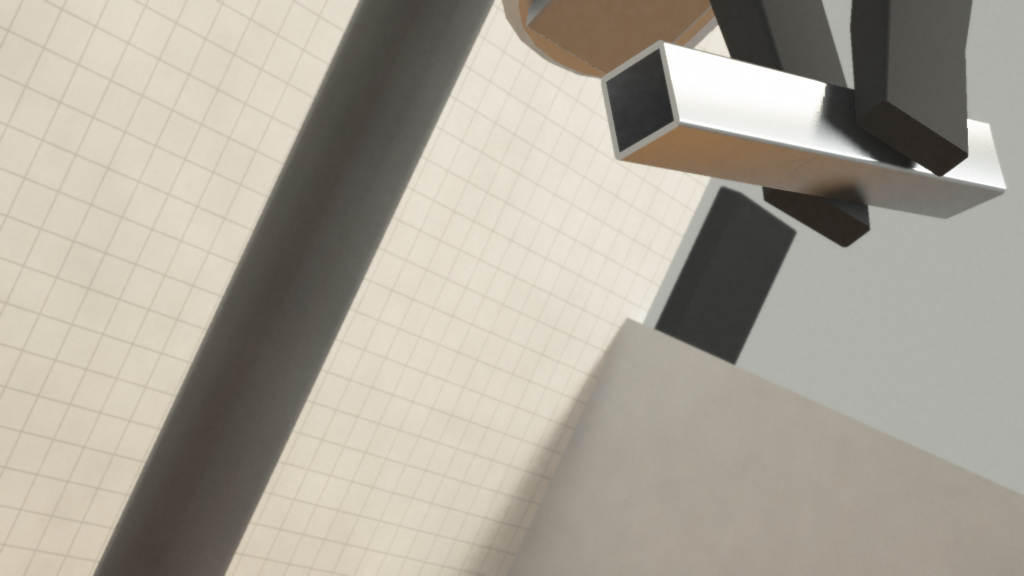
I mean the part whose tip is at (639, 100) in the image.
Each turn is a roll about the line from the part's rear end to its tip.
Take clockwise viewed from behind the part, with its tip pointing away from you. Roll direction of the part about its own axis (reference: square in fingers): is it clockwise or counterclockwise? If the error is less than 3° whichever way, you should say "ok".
Counterclockwise
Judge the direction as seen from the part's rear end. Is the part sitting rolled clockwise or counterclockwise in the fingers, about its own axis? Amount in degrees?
Counterclockwise, 11.1°
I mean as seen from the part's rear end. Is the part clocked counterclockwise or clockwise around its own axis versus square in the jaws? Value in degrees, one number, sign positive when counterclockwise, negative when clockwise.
11.1
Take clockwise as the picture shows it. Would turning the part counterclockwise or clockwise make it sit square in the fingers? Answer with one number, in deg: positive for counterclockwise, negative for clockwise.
11.1
